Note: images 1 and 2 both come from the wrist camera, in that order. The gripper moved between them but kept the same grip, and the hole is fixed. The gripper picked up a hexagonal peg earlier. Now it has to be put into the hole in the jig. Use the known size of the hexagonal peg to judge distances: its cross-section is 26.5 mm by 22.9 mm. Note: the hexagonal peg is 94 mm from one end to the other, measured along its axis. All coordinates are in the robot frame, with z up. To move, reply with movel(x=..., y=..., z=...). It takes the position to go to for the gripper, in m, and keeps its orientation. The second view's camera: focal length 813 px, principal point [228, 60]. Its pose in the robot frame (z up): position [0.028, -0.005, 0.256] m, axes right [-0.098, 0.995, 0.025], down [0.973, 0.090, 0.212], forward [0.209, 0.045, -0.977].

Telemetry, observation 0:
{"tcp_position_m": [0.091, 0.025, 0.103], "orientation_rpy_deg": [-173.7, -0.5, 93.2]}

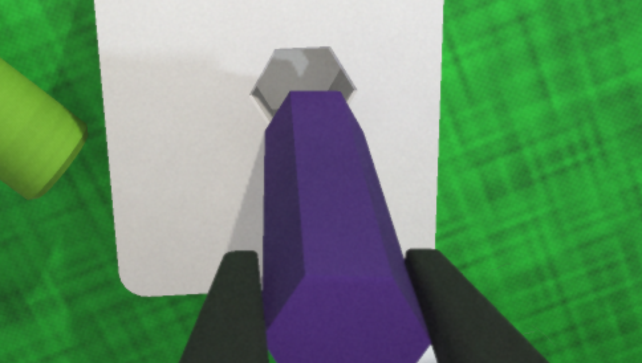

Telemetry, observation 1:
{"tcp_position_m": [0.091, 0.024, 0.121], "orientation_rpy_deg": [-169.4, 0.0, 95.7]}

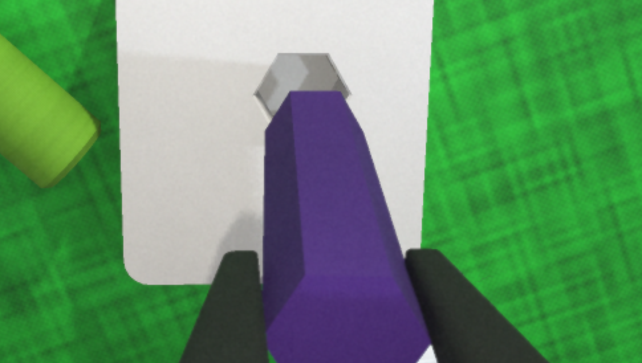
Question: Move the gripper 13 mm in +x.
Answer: movel(x=0.104, y=0.024, z=0.121)
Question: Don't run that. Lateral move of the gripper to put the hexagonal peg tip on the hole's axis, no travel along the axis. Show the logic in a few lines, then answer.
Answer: Now at [0.091, 0.024, 0.121]
Move by [-0.005, -0.002, 0.000]
x: 0.091 - 0.005 = 0.086
y: 0.024 - 0.002 = 0.022
z: 0.121 + 0.000 = 0.121
So: movel(x=0.086, y=0.022, z=0.121)
